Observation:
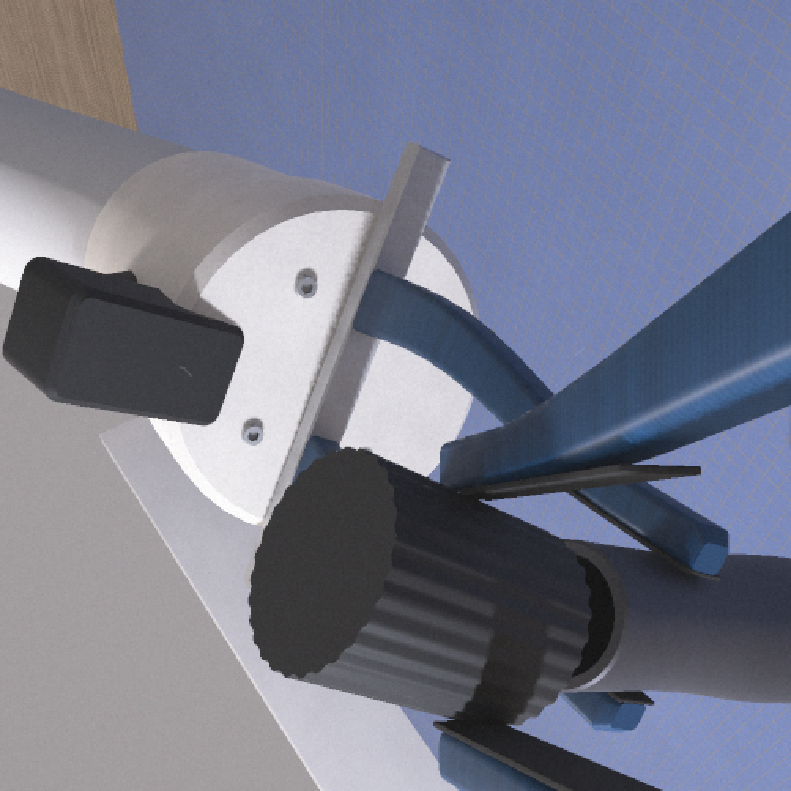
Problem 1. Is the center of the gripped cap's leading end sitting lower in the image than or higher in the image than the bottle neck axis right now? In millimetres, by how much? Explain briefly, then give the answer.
Leading end at [508, 626], bottle neck at [561, 614]
Gap along the axis ≈ 9.8 mm
Pushed straight on, it lands at [560, 629]
Its miss has a component of 14.1 px down in the image
Scale that way ≈ 8.19 px/mm
Offset = 14.1 / 8.19 = 1.7 mm
Answer: Lower, 1.7 mm
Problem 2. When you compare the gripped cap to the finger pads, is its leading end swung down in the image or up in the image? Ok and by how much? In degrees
Down, 16°
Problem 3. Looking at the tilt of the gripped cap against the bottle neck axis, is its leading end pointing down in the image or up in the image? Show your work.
Leading end at [508, 626]
20 mm back along its center line: [378, 581]
If it were straight, that would be at [381, 619]
The difference has a component of 38.3 px up in the image
At about 9.74 px/mm, that's 38.3 / 9.74 = 3.9 mm
Its tail end leans asin(3.9 / 20) = 11° that way, so its leading end points down in the image
Answer: Down
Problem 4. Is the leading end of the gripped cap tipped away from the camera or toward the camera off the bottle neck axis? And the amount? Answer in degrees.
Toward, 4°
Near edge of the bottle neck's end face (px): [626, 618]
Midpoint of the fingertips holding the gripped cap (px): [462, 609]
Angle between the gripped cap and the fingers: 69°
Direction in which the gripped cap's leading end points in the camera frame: [0.75, 0.29, 0.59]
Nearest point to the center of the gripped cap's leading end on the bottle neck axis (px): [509, 611]
